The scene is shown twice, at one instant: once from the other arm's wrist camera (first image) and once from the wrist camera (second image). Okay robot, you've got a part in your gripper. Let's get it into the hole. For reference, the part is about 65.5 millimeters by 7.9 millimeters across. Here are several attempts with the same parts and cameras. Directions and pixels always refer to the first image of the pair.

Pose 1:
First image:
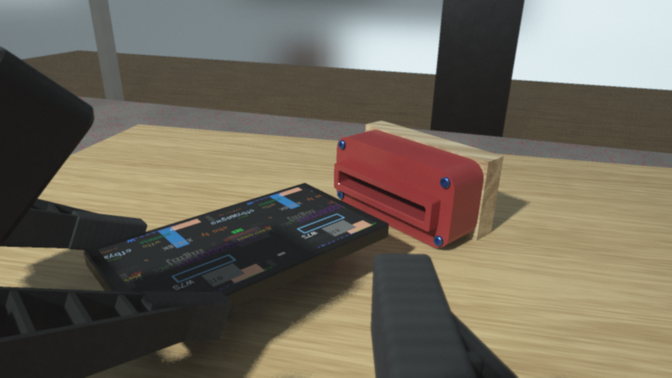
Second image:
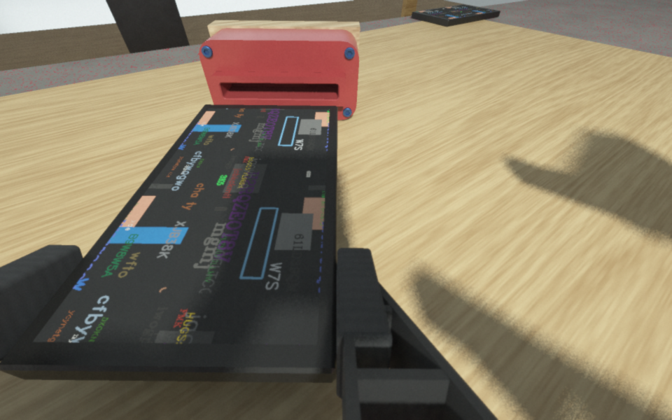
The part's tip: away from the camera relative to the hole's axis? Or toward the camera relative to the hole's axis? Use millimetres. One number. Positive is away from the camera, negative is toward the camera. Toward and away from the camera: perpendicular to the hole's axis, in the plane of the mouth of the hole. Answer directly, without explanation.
0.0
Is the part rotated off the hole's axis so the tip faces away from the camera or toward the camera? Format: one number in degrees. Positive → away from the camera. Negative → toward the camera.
0.0
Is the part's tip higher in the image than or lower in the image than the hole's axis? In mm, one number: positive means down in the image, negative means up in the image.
0.0
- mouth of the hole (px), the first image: x=377, y=194
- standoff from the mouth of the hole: 25.6 mm

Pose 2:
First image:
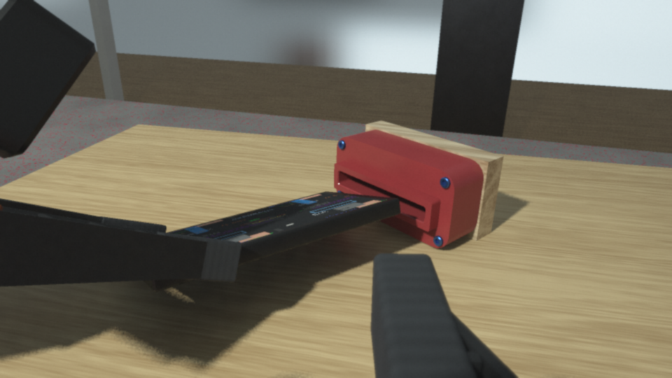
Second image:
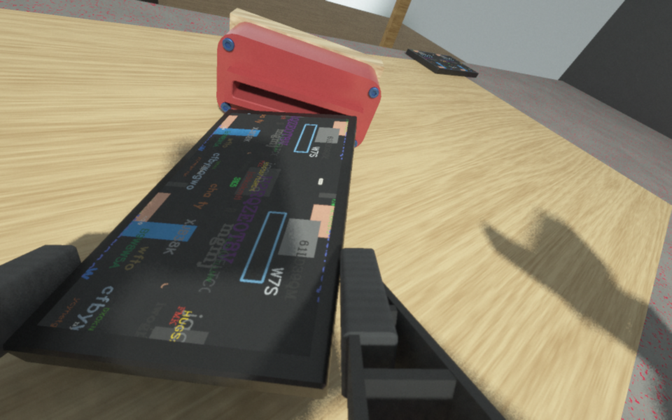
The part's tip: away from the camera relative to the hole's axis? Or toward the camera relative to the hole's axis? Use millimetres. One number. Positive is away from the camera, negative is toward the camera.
0.0
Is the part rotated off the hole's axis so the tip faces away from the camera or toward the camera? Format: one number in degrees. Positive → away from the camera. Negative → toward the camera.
-4.7
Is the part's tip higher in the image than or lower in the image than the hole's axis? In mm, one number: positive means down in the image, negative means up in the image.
0.0
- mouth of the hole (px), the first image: x=377, y=194
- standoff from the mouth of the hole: 13.5 mm
